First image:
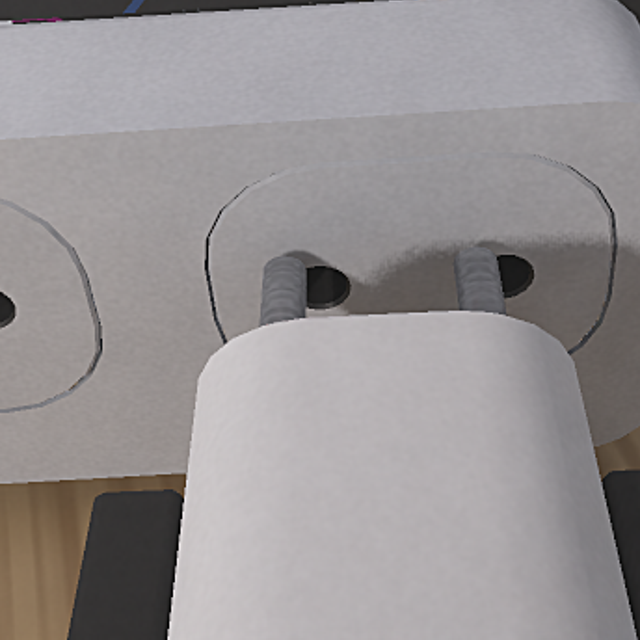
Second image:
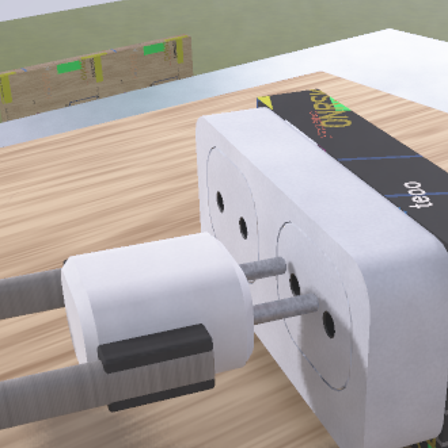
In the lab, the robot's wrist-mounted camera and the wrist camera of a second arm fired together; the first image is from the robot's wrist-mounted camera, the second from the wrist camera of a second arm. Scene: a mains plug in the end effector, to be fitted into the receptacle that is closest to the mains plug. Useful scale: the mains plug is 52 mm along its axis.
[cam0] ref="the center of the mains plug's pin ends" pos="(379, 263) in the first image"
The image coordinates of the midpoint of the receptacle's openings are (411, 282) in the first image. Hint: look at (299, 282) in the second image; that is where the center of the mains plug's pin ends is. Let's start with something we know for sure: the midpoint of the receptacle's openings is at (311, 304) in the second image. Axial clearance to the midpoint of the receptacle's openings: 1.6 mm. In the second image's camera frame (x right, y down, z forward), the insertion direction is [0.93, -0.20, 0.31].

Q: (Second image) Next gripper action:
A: Shift the mains plug 5.6 mm down in the image. Then guide it straight in.

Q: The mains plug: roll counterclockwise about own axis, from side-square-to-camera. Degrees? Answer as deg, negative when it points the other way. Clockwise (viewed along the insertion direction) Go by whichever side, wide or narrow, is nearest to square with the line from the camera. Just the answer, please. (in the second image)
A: -32

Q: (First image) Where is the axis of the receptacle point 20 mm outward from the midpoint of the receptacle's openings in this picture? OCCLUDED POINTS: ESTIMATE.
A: (429, 446)

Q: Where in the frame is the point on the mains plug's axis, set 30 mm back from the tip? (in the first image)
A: (394, 538)

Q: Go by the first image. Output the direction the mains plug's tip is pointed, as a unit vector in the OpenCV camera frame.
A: [-0.01, -0.58, 0.81]

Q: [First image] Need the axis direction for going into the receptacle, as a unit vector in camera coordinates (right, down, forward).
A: [-0.03, -0.58, 0.81]

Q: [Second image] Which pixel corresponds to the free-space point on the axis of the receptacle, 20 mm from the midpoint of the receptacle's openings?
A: (230, 322)

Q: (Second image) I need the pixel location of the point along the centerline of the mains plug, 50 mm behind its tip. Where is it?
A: (84, 326)

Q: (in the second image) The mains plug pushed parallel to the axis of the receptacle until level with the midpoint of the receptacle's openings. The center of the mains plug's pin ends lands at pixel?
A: (305, 281)

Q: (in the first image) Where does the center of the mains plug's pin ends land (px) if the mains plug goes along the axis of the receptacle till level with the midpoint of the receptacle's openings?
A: (378, 252)

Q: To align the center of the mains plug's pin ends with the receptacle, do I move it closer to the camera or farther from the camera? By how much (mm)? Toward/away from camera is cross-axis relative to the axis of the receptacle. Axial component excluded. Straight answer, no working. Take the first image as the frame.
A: farther, 4.7 mm

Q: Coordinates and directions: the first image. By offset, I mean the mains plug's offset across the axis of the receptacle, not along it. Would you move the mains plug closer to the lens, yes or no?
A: No
